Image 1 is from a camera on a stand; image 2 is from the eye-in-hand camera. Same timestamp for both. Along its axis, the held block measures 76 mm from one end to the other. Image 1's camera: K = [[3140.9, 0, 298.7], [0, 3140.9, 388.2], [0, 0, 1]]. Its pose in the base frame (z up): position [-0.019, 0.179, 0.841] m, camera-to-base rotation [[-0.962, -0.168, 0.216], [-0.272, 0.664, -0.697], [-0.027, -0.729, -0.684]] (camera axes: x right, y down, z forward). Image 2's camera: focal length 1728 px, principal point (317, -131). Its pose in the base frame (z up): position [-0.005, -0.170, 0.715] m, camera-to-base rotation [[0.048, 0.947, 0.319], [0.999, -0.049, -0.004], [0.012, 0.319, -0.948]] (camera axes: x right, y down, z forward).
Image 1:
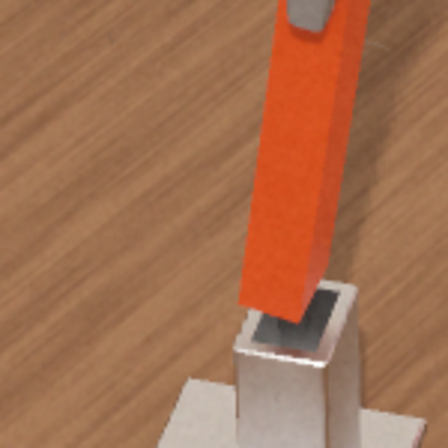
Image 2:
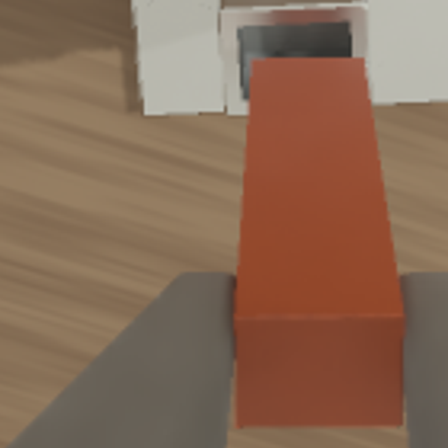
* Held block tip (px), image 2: (307, 96)
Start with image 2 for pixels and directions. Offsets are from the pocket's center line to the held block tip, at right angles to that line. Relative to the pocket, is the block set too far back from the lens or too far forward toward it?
Too far back from the lens, 1.4 mm.
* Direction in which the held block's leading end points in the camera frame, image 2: [-0.02, -0.18, 0.98]
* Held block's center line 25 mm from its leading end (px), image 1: (300, 167)
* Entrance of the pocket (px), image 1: (295, 316)
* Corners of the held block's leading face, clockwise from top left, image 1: (267, 247), (327, 266), (298, 324), (237, 305)
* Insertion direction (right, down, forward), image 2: [-0.01, -0.32, 0.95]
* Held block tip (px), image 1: (283, 285)
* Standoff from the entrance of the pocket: 7.4 mm
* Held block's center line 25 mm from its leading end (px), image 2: (310, 164)
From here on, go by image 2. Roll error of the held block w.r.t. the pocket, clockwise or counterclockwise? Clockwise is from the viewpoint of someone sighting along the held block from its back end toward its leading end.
Clockwise
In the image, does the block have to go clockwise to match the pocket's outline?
No.
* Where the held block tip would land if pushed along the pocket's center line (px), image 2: (307, 70)
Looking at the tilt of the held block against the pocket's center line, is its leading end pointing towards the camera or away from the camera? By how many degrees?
8.3° away
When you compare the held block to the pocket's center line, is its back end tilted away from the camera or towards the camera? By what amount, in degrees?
8.3° towards
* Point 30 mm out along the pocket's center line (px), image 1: (290, 169)
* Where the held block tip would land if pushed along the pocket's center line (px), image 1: (284, 320)
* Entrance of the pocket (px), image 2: (295, 61)
